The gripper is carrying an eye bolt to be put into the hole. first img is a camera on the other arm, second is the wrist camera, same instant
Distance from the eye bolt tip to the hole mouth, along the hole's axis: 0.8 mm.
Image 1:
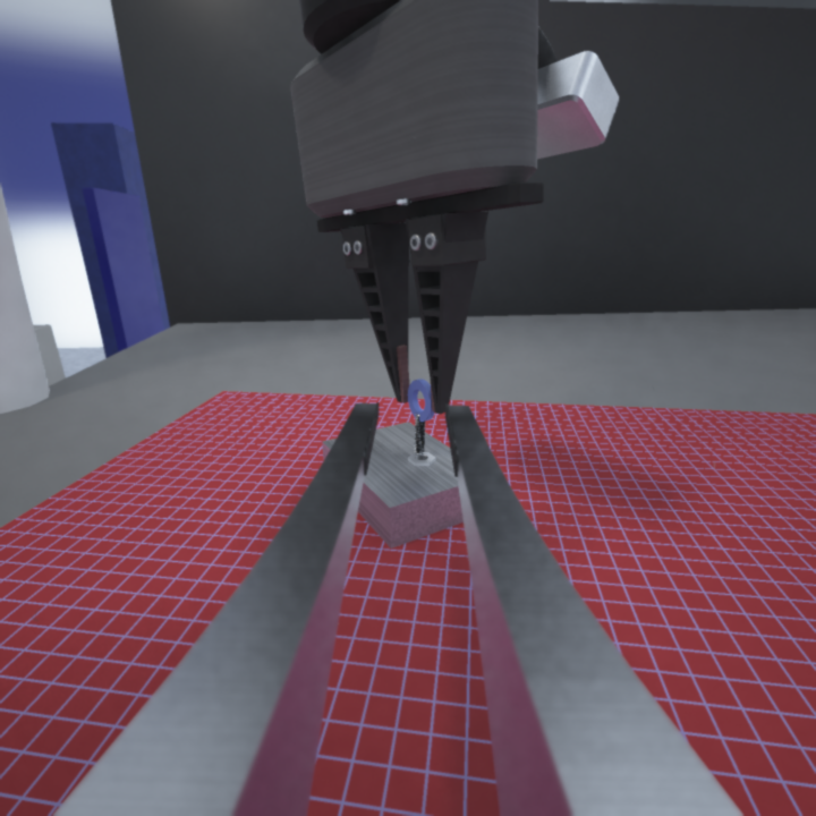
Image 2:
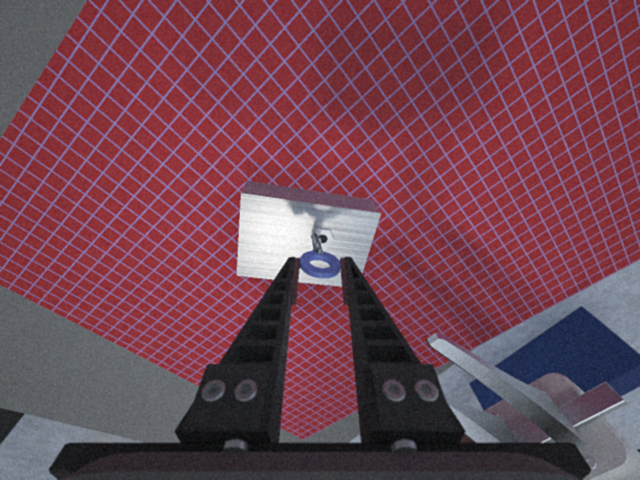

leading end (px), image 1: (419, 452)
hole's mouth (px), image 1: (421, 457)
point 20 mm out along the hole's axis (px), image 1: (421, 417)
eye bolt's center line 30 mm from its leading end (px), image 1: (421, 392)
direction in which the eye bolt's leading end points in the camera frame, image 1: [-0.02, 0.93, 0.36]
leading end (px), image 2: (315, 236)
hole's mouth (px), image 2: (322, 239)
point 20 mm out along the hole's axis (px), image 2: (325, 259)
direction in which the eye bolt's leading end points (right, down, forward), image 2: [-0.10, -0.49, 0.87]
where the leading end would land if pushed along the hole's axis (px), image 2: (315, 236)
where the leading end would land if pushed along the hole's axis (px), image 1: (419, 453)
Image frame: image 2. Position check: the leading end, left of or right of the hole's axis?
left
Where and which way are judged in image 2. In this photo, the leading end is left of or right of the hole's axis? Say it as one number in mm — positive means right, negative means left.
-3.7
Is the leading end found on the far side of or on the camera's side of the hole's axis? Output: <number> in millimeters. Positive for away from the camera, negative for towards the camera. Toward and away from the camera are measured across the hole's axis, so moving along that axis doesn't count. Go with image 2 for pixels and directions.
-2.4
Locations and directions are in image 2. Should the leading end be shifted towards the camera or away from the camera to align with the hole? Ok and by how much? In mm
away, 2.4 mm
